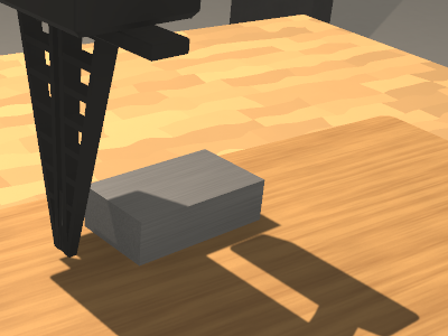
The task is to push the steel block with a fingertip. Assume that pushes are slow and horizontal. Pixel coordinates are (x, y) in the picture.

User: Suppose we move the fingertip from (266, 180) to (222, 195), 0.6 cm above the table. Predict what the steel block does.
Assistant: It slides along with almost no turn.
